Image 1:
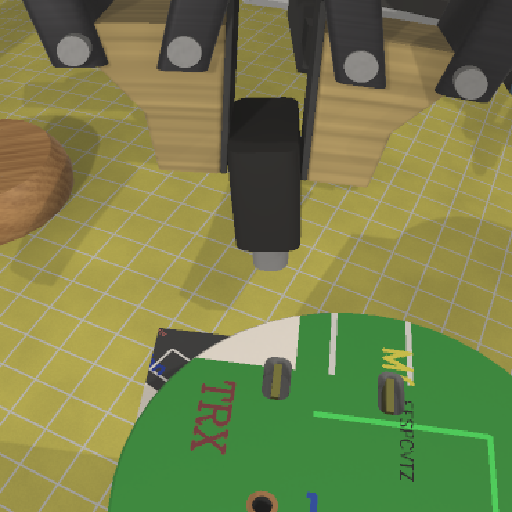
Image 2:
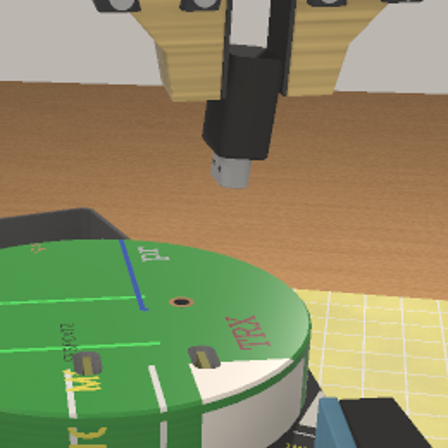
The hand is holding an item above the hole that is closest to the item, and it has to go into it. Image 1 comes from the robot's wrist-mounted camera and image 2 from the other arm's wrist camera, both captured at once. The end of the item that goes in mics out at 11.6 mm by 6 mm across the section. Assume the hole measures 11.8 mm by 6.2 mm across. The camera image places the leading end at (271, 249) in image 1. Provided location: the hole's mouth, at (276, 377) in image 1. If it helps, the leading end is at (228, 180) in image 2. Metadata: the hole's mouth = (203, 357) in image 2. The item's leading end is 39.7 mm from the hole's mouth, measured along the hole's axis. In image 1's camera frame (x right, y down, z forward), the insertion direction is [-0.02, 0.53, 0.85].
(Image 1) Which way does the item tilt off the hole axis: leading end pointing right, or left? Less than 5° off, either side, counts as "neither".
Right

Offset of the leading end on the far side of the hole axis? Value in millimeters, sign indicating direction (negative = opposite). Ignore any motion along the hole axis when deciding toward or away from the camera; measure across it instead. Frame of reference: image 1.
-1.6

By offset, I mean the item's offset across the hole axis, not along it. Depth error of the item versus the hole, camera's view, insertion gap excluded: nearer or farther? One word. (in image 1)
nearer
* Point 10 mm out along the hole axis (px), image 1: (281, 350)
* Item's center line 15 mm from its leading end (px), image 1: (267, 181)
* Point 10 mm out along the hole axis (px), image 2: (205, 315)
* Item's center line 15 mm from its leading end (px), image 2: (239, 108)
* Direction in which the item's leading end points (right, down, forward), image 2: [-0.10, 0.90, 0.42]
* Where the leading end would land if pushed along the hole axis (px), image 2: (221, 353)
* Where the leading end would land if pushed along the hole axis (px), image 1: (257, 381)

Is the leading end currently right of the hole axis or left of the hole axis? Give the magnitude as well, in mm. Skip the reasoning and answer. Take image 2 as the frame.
3.8 mm right

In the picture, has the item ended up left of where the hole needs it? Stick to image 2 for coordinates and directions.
No
